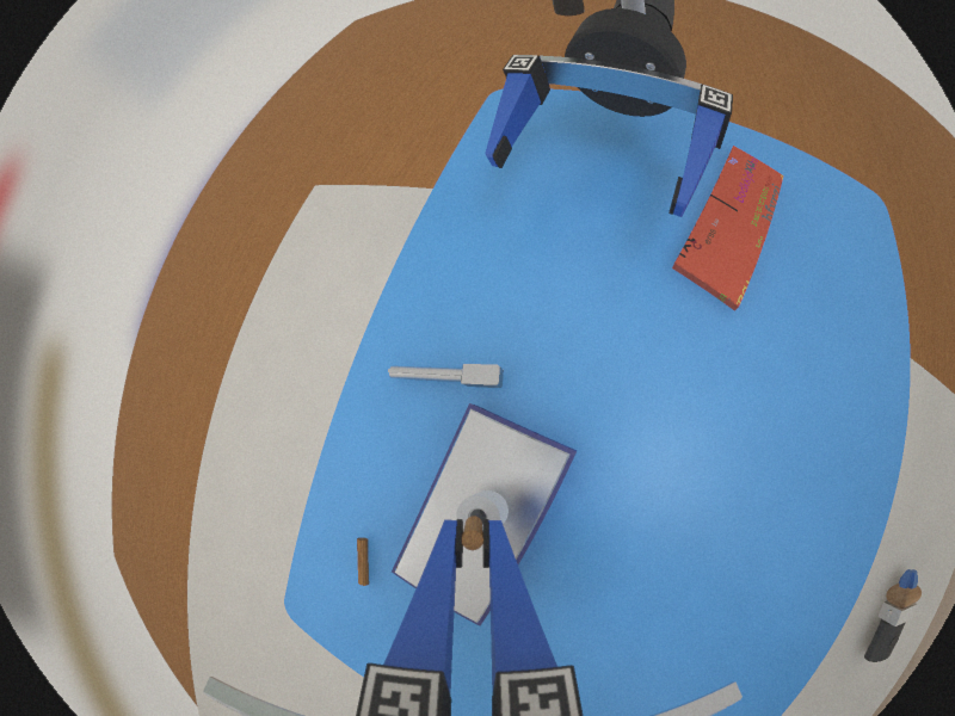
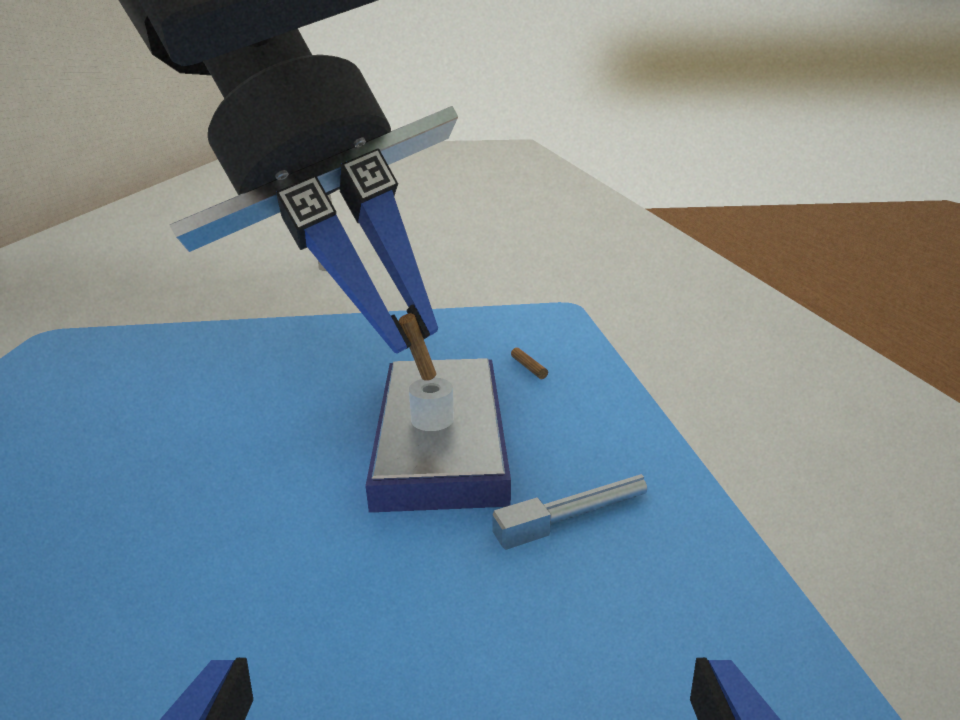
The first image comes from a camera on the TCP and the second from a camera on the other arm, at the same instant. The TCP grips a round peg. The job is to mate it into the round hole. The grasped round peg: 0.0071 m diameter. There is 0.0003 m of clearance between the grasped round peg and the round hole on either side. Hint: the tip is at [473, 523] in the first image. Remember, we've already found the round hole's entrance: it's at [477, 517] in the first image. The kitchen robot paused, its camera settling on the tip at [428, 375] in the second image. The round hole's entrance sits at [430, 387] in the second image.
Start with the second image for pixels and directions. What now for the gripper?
Swing the round peg's back end 14.2° right and 10.8° farther from the camera, pivoting on its tip. Shift the round peg 0.6 mm right and 1.5 mm closer to the camera. Then slide it straight in.
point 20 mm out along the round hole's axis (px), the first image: [462, 528]
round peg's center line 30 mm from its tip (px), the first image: [472, 539]
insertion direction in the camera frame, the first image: [0.30, 0.23, 0.93]
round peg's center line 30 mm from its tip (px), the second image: [408, 322]
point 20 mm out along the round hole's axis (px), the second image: [428, 348]
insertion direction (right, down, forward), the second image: [0.01, 0.89, 0.45]
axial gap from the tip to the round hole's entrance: 5.7 mm
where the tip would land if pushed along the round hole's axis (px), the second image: [429, 386]
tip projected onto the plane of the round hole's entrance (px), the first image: [477, 520]
